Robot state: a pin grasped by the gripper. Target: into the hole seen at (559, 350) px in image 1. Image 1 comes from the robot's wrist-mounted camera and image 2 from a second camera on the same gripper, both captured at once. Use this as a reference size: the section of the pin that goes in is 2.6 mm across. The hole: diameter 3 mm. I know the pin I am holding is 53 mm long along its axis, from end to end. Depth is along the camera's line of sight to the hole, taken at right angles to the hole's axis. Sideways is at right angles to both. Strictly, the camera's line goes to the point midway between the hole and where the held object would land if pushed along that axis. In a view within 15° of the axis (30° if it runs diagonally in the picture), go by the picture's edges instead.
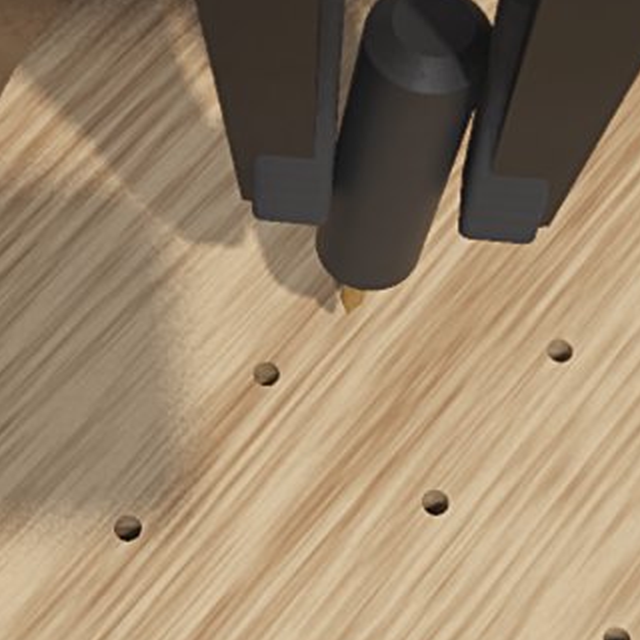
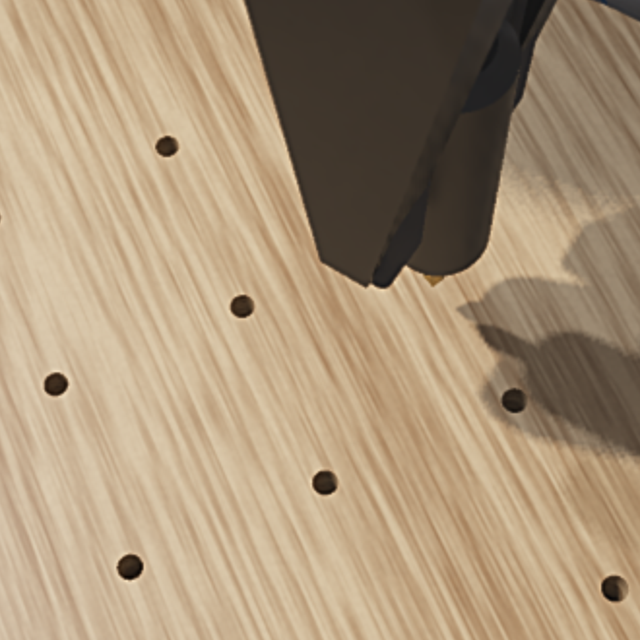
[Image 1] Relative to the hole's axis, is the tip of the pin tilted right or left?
Left
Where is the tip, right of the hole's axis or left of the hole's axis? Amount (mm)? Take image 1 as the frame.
Left, 23.5 mm
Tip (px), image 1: (347, 312)
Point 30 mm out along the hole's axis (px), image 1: (626, 220)
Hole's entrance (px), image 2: (325, 482)
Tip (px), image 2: (433, 285)
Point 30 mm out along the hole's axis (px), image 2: (321, 392)
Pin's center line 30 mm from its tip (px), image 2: (444, 167)
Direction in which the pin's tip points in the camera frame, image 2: [0.08, 0.34, 0.94]
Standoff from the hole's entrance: 6.3 mm
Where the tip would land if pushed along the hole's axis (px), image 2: (429, 307)
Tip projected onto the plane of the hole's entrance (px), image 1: (342, 336)
